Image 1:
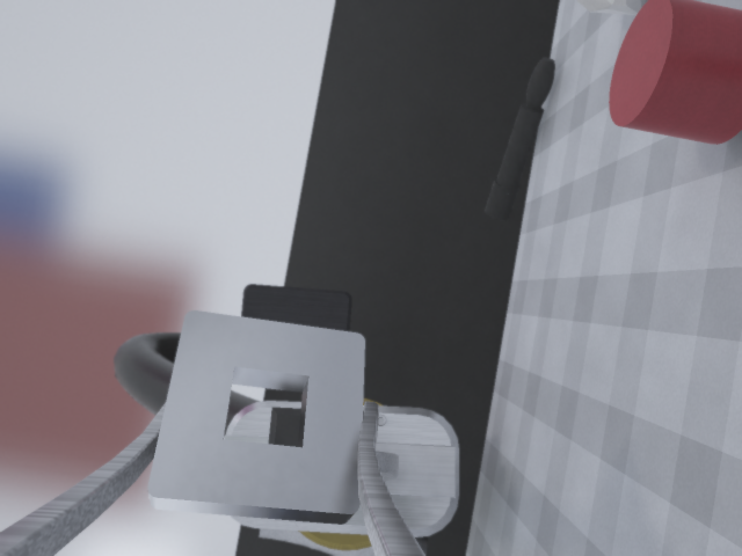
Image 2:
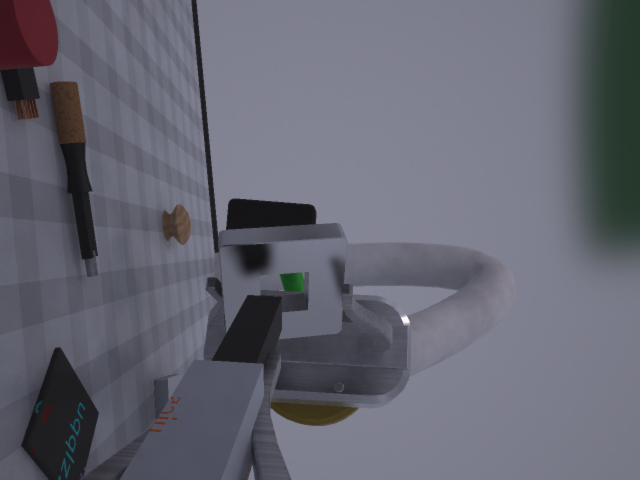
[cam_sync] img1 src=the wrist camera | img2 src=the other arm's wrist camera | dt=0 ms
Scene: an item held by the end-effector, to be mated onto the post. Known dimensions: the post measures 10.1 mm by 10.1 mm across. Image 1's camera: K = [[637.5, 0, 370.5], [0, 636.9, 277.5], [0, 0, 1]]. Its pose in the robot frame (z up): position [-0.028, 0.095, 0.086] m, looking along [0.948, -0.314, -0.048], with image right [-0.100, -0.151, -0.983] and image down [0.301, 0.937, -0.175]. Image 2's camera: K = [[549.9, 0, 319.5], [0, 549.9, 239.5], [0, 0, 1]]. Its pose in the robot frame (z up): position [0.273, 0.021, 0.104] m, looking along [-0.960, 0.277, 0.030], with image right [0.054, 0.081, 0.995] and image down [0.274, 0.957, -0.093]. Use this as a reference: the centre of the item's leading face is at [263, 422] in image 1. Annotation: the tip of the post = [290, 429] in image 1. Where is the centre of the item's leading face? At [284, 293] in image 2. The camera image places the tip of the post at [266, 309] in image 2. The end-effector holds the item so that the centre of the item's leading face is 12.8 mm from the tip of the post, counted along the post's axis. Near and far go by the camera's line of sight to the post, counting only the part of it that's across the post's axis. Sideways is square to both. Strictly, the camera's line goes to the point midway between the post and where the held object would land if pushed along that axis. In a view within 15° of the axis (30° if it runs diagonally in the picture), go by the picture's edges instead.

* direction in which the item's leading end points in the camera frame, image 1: [-0.24, 0.54, 0.81]
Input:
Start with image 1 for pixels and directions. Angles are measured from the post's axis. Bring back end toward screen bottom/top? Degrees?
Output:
Toward screen bottom, 14°
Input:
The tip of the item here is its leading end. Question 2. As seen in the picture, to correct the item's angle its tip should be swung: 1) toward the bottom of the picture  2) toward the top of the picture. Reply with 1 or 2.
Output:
2
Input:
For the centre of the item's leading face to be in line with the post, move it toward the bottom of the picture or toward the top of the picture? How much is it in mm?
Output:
0 mm
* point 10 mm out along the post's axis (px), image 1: [282, 424]
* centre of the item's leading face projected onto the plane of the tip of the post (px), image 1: [274, 428]
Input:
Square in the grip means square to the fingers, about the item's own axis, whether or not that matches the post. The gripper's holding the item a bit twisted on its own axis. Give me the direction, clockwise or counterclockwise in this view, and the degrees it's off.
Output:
Counterclockwise, 2°
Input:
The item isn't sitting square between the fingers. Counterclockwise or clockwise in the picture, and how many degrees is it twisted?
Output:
Counterclockwise, 2°
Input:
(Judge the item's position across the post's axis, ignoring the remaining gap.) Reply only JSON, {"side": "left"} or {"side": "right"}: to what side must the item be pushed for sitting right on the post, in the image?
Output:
{"side": "right"}
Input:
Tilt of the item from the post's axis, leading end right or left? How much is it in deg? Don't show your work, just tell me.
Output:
16° left
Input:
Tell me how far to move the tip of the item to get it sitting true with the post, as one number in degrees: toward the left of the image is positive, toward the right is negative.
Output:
-16°
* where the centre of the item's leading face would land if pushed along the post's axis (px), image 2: [278, 309]
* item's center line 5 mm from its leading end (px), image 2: [282, 283]
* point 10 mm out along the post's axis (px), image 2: [271, 296]
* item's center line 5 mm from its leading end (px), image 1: [265, 413]
